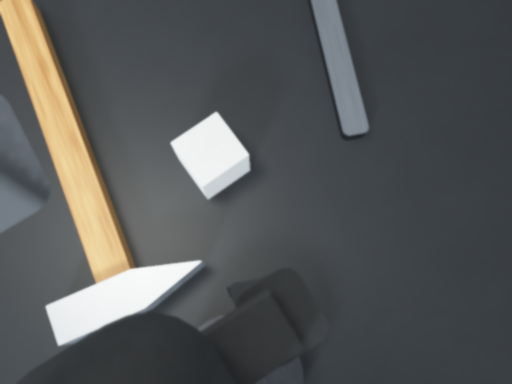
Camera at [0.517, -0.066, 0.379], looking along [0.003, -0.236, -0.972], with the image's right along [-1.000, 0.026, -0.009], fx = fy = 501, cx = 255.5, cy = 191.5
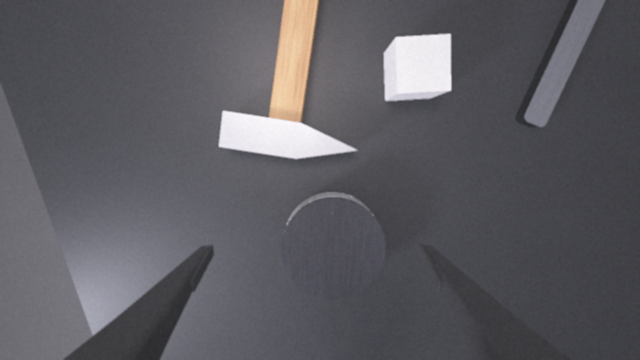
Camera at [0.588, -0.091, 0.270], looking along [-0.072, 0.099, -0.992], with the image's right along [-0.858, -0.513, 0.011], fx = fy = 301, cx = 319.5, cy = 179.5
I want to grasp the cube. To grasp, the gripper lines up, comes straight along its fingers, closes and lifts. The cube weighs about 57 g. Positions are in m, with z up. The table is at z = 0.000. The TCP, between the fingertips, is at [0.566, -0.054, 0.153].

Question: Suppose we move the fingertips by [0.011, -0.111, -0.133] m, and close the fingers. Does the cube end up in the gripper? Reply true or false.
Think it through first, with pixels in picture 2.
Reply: Open fingertips: [324, 69] and [427, 69]
Their height above the table: 0.020 m
Way in: a finger hits the cube at [437, 73].
Answer: false

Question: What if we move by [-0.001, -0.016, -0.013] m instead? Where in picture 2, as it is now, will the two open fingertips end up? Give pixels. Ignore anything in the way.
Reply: [243, 210] and [431, 210]

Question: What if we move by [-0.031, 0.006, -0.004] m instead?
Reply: [275, 293] and [470, 292]

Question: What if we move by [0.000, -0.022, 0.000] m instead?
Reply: [240, 203] and [449, 203]
